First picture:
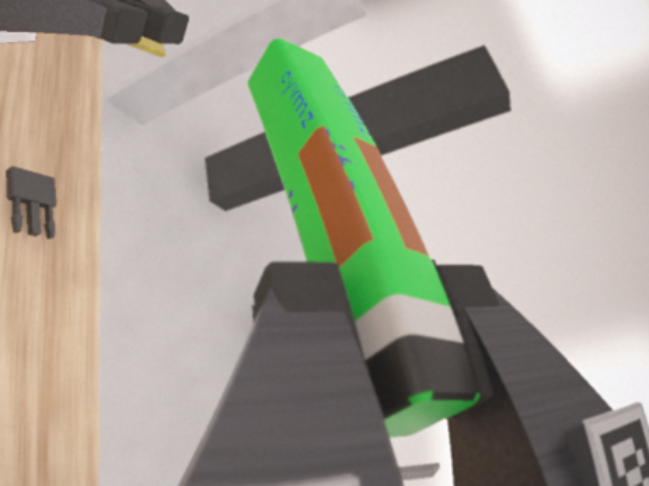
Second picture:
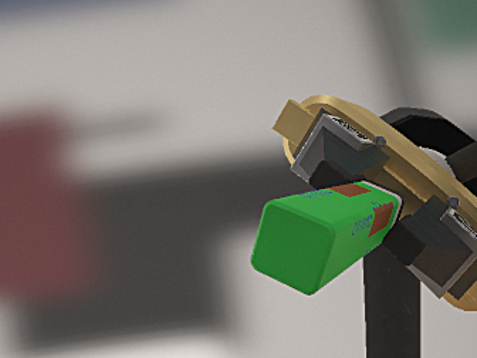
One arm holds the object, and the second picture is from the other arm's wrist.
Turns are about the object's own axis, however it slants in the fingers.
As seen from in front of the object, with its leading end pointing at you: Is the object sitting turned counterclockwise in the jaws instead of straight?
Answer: Yes
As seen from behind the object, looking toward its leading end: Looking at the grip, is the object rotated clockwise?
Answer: Yes
